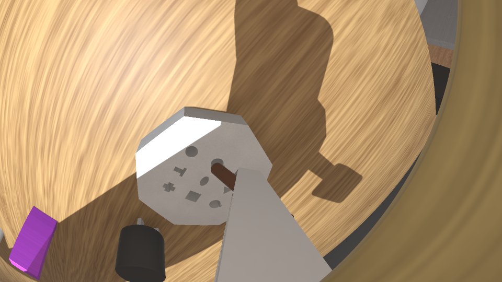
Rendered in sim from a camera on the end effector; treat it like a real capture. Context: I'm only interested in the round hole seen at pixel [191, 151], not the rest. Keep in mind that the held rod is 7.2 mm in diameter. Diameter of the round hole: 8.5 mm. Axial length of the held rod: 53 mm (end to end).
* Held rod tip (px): (216, 168)
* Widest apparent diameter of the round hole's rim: 13 px
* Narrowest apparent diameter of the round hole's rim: 11 px
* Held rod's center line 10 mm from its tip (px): (225, 176)
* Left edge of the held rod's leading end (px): (210, 170)
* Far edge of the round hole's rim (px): (192, 157)
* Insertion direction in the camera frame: [-0.29, -0.47, 0.84]
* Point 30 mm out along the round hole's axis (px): (194, 180)
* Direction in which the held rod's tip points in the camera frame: [-0.61, -0.28, 0.74]
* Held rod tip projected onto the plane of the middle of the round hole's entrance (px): (211, 148)
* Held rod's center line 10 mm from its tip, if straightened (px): (219, 179)
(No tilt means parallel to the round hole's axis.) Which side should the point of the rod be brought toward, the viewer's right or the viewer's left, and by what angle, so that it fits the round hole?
The viewer's right, 21°
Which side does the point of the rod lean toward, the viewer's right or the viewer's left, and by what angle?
The viewer's left, 21°
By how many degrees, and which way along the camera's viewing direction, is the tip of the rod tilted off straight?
7° away from the camera
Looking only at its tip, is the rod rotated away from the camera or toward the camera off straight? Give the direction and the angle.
Away from the camera, 7°
